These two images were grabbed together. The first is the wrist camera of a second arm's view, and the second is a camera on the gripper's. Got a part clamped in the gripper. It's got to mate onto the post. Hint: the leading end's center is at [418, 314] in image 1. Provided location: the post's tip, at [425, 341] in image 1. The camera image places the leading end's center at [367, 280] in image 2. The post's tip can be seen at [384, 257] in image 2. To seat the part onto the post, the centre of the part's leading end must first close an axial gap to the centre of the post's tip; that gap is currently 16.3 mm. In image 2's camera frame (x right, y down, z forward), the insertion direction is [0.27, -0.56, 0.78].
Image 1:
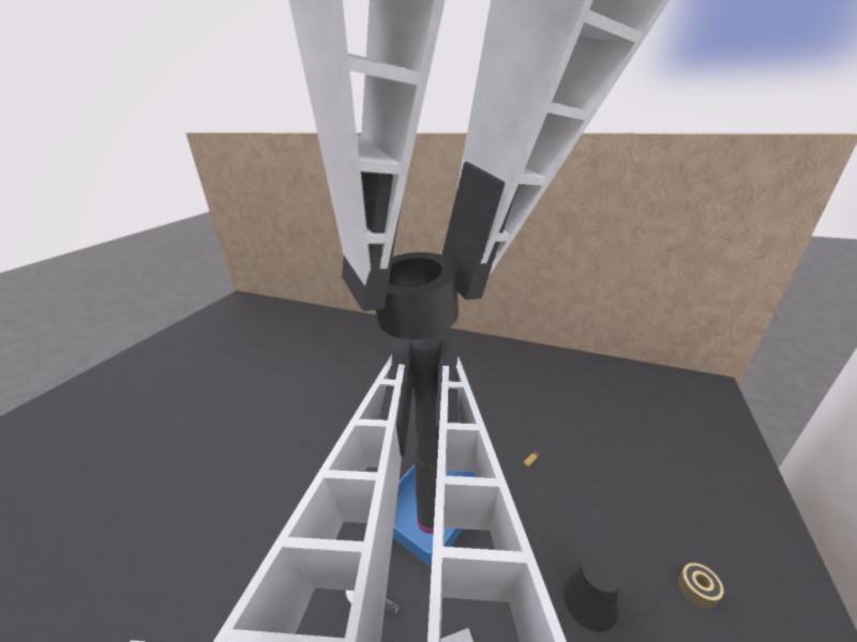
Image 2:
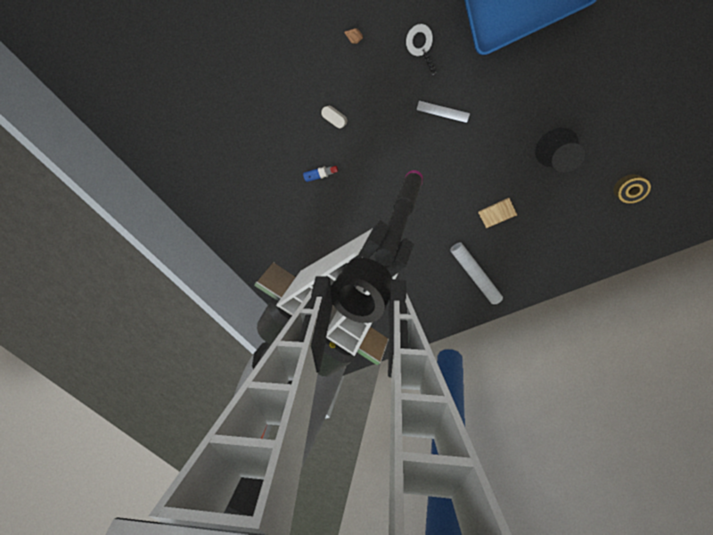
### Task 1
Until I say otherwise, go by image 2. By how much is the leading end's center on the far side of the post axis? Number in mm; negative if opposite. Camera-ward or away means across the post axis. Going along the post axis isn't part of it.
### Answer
6
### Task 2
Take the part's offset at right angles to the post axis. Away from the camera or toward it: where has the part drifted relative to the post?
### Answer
Away from it
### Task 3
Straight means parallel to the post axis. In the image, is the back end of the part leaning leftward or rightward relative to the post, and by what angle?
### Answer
Leftward, 5°
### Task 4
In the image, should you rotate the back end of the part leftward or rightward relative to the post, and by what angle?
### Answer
Rightward, 5°
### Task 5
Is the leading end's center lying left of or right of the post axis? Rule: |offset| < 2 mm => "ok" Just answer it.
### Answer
Left
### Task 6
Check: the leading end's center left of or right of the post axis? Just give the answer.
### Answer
Left
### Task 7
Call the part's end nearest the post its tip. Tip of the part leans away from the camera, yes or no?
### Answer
No
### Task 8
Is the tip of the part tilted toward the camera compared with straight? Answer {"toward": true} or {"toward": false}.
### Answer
{"toward": true}
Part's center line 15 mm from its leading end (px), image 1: [413, 276]
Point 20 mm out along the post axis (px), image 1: [424, 296]
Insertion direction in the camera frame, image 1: [0.02, 0.84, 0.54]
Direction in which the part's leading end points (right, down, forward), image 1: [0.10, 0.81, 0.58]
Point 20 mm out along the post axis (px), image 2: [376, 279]
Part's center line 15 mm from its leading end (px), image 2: [357, 298]
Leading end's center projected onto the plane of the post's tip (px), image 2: [375, 263]
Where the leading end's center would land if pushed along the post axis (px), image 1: [419, 352]
